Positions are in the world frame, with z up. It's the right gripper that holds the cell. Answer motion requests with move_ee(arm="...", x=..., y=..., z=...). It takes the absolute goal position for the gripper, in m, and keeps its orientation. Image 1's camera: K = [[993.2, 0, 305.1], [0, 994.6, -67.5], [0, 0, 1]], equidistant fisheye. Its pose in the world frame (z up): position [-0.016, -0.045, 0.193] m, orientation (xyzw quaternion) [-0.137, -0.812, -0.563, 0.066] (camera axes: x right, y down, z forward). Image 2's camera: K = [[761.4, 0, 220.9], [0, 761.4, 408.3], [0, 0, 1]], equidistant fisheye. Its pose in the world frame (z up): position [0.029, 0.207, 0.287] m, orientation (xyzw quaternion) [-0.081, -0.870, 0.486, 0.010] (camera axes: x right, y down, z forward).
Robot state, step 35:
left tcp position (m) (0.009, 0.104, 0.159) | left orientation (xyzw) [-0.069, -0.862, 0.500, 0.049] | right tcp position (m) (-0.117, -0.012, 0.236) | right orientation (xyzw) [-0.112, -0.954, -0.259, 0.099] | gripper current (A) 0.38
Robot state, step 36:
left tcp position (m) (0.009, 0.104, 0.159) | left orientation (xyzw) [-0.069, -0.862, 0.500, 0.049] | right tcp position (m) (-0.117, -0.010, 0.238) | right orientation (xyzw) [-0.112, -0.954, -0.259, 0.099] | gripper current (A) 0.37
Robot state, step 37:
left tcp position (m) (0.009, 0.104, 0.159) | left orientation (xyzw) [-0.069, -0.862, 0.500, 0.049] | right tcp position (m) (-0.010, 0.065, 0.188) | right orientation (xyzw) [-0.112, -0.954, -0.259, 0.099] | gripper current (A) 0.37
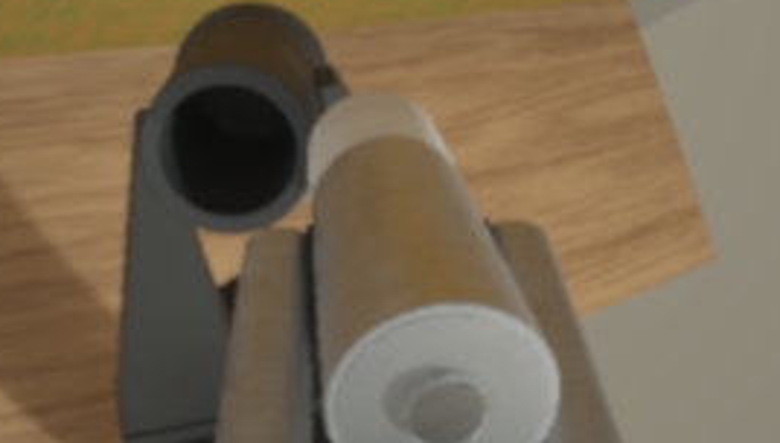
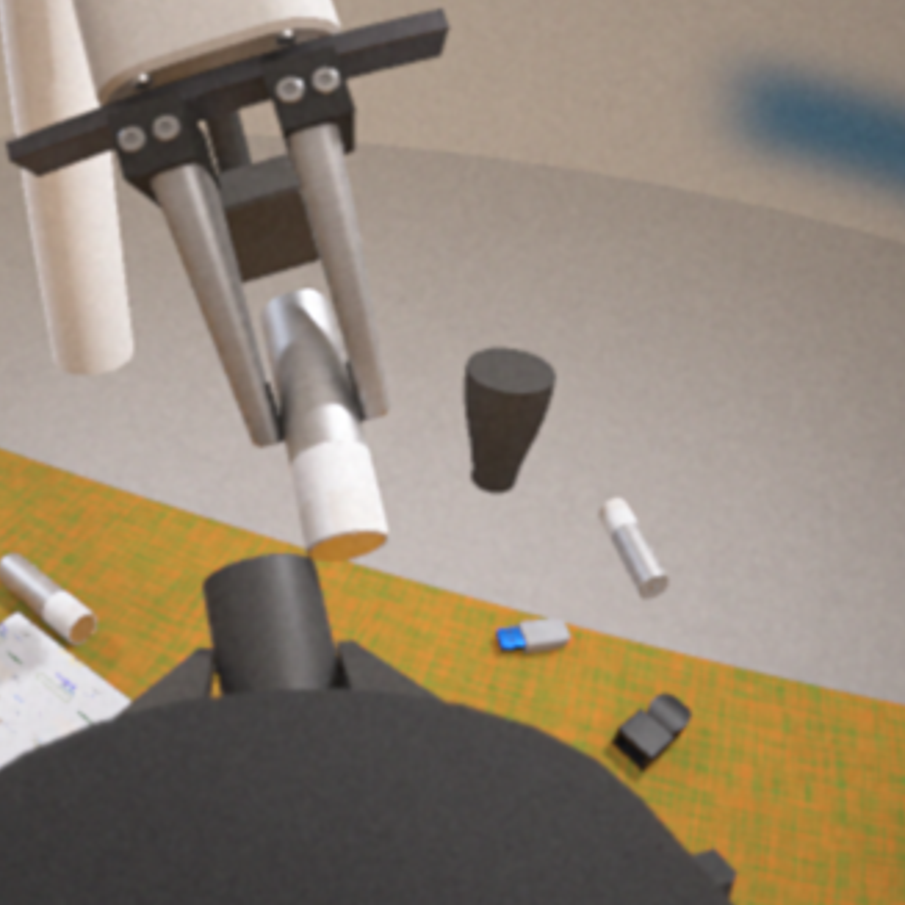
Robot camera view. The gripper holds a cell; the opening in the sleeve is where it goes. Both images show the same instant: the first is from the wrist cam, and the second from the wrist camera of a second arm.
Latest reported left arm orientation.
[-0.069, -0.862, 0.500, 0.049]
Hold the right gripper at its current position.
move_ee(arm="right", x=-0.010, y=0.065, z=0.188)
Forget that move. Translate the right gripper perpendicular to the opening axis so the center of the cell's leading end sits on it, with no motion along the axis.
move_ee(arm="right", x=0.009, y=0.062, z=0.183)
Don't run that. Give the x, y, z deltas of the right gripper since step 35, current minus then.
(0.107, 0.077, -0.048)
